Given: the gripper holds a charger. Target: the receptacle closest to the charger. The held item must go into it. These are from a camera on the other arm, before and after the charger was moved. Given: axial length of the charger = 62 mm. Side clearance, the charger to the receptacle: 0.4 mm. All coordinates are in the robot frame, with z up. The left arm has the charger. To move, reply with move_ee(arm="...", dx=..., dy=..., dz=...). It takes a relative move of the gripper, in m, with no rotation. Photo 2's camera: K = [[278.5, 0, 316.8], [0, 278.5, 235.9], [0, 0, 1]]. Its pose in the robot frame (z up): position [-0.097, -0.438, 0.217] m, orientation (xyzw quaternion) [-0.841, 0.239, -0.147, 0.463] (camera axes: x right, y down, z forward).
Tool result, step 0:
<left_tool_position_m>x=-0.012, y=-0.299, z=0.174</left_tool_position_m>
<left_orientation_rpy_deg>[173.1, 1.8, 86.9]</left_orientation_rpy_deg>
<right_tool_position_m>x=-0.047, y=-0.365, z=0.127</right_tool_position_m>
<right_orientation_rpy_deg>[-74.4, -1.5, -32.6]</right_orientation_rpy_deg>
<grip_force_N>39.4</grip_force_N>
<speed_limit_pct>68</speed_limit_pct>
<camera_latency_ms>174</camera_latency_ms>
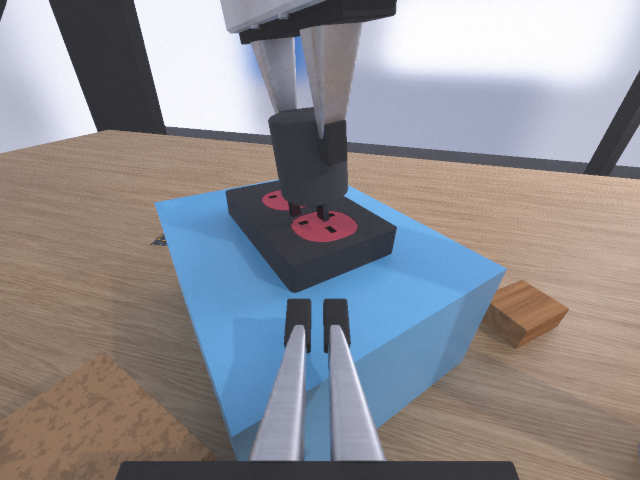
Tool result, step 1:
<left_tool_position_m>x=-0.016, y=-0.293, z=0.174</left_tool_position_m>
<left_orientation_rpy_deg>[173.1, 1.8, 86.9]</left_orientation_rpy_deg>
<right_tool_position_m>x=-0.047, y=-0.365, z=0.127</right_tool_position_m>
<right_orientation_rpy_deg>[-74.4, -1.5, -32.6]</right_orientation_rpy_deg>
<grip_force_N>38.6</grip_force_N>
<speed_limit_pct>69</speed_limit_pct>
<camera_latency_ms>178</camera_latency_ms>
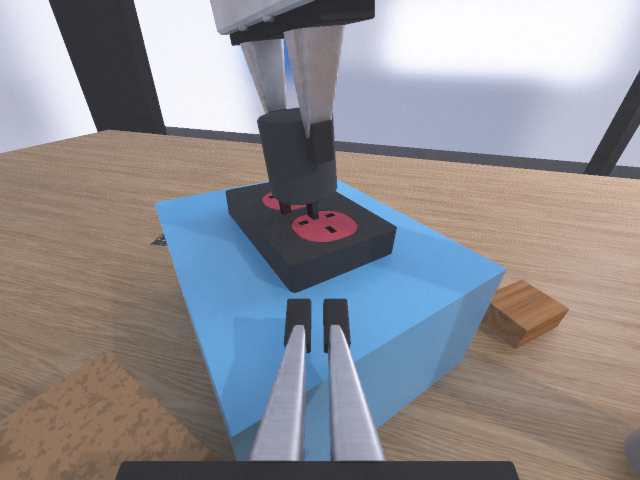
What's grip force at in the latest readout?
38.6 N
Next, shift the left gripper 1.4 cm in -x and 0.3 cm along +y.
move_ee(arm="left", dx=-0.014, dy=0.003, dz=0.000)
